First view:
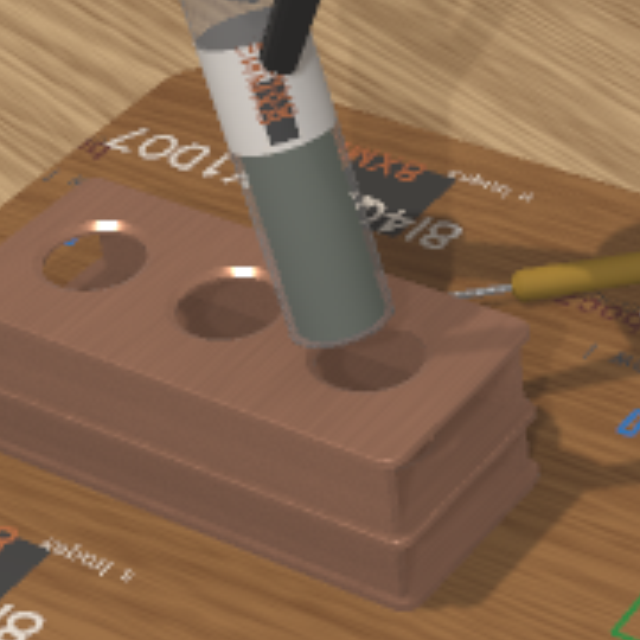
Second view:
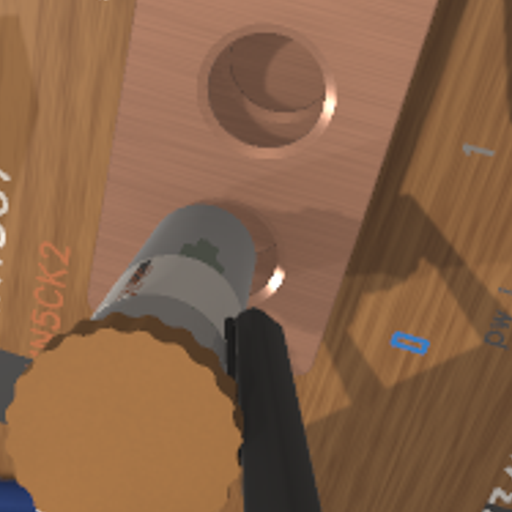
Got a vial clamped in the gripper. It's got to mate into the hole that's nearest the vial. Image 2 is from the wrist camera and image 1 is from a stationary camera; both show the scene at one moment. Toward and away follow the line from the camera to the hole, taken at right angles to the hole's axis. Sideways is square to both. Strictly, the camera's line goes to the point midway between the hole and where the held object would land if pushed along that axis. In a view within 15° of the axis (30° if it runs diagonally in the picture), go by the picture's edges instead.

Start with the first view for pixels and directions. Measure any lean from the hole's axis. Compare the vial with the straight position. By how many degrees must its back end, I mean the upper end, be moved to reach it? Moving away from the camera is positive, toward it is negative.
-13°

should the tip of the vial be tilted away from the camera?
yes

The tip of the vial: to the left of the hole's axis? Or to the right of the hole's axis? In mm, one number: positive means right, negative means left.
-4.8

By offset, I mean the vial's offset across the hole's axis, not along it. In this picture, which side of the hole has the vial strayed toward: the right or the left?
It has strayed toward the left.

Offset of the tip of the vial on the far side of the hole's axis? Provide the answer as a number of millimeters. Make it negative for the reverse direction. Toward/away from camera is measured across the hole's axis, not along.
-0.8

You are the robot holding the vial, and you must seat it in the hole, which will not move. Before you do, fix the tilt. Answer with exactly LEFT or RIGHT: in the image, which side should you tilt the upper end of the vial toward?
RIGHT

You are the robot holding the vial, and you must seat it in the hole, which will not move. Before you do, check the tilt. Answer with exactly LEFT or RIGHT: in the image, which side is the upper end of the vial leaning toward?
LEFT
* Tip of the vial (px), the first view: (343, 325)
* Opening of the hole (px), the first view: (369, 353)
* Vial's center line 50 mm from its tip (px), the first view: (274, 104)
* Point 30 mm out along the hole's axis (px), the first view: (355, 235)
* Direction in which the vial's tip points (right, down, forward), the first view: [0.23, 0.82, 0.53]
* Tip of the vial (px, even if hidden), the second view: (201, 256)
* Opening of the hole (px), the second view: (223, 255)
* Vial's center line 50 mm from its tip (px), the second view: (168, 333)
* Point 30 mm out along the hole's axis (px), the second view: (191, 327)
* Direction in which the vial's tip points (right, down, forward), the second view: [0.14, -0.26, 0.96]
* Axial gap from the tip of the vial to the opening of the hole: 8.4 mm
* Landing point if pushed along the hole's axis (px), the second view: (210, 238)
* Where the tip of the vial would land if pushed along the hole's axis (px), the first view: (347, 357)

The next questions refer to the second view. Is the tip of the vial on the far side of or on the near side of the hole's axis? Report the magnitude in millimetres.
Near side, 2.5 mm
